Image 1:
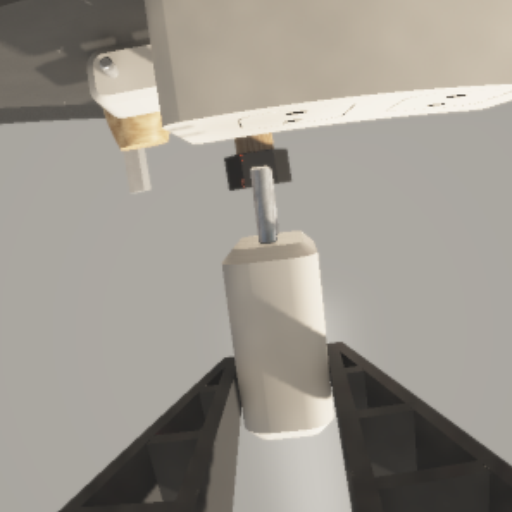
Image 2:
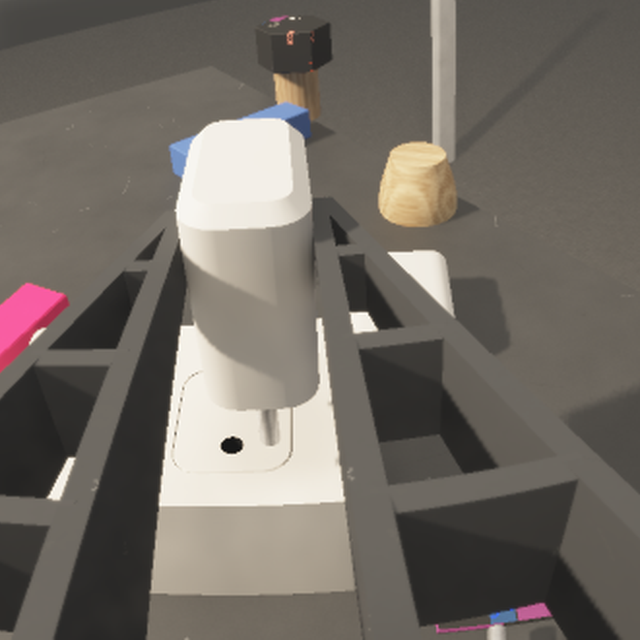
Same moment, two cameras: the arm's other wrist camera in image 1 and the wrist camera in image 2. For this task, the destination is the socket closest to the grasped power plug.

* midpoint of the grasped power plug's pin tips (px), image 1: (261, 167)
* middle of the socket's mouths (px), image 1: (294, 117)
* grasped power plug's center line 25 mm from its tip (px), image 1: (273, 266)
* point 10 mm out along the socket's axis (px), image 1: (300, 154)
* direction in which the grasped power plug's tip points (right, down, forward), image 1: [-0.11, -0.96, -0.24]
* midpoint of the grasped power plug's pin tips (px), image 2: (269, 409)
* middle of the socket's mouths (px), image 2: (234, 417)
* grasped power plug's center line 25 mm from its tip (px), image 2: (260, 328)
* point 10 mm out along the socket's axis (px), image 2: (228, 390)
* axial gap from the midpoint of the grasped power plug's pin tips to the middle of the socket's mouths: 12 mm
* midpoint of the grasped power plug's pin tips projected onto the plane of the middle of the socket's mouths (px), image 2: (275, 443)
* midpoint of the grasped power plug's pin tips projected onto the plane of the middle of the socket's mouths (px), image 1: (253, 119)
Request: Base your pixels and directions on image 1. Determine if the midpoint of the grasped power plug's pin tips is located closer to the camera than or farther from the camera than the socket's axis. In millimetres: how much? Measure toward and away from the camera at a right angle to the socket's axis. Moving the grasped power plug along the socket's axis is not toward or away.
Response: 10 mm closer
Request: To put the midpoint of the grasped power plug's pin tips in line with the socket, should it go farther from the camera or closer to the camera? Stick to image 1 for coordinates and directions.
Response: farther
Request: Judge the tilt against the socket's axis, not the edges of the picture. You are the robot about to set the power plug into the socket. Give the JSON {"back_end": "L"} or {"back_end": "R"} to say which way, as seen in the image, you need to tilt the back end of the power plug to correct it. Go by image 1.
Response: {"back_end": "R"}
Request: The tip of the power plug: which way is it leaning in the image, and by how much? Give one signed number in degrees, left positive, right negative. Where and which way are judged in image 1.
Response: -2°
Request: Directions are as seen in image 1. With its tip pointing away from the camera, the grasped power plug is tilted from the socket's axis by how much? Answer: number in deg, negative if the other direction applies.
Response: 0
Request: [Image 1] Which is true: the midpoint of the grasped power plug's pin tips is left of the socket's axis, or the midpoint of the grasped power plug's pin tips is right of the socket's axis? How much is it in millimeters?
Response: 10 mm left
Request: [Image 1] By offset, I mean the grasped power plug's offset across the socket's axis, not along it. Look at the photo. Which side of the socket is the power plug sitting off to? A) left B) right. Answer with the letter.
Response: A
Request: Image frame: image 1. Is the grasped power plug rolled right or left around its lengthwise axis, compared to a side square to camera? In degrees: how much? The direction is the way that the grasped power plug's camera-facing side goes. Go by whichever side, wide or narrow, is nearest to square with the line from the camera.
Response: 3° left
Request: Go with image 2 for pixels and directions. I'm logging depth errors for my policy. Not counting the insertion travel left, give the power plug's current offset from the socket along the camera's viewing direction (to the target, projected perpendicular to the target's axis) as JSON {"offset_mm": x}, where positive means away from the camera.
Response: {"offset_mm": -11}
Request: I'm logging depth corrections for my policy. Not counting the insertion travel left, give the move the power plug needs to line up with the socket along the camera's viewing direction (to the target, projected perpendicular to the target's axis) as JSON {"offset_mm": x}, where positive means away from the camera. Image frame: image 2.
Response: {"offset_mm": 11}
